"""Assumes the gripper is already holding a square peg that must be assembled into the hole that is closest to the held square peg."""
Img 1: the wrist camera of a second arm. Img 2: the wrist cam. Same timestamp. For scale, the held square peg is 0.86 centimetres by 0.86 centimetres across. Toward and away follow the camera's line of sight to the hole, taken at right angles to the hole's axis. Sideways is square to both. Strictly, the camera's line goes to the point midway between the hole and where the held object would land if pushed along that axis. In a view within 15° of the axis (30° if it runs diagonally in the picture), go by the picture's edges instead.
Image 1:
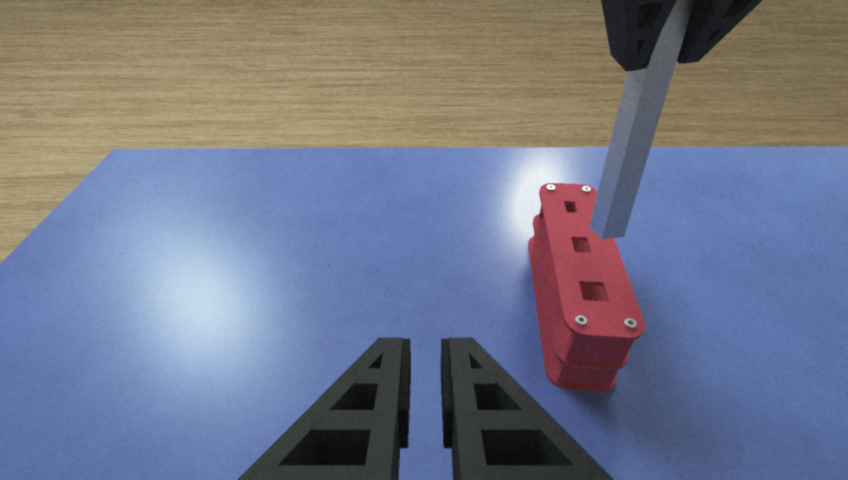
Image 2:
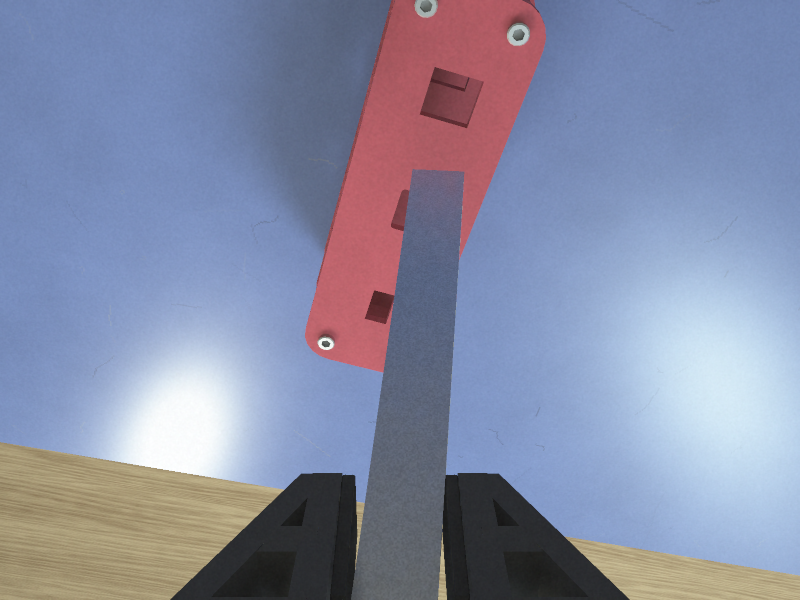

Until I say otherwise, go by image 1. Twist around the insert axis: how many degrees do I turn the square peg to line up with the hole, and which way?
16°, clockwise

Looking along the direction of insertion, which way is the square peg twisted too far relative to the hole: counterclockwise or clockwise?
counterclockwise

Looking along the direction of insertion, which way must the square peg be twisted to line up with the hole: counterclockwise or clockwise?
clockwise

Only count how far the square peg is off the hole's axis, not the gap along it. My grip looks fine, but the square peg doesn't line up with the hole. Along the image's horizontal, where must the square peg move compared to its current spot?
To the right of it.

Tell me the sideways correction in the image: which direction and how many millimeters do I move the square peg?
Right, 3.2 mm

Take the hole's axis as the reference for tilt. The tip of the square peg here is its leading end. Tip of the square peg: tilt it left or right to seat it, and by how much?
Left by 4°

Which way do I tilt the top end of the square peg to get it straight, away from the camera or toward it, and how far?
Toward the camera, 9 degrees

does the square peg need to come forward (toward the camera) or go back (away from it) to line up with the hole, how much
forward, 7.0 mm
